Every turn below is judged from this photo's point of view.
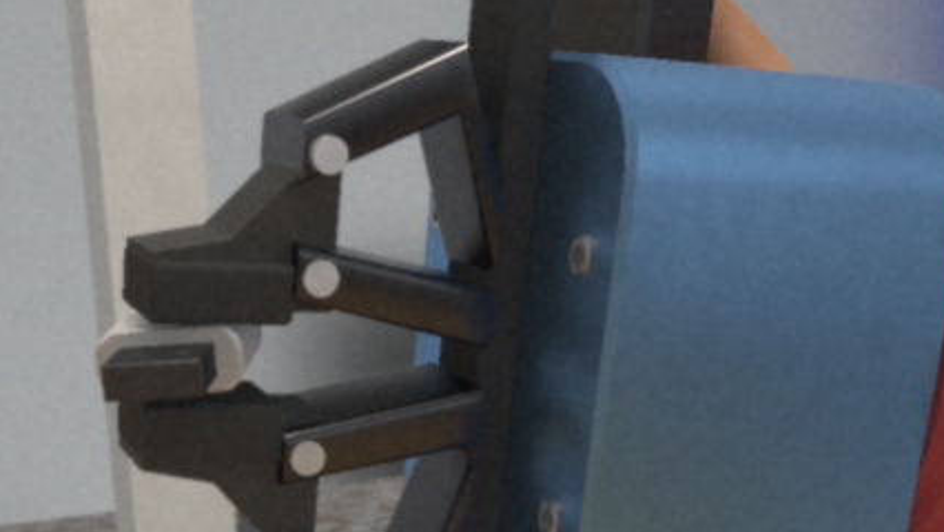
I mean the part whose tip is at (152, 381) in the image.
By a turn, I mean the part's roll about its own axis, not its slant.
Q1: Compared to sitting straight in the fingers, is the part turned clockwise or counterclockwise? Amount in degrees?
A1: Counterclockwise, 9°
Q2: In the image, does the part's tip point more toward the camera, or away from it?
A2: Toward
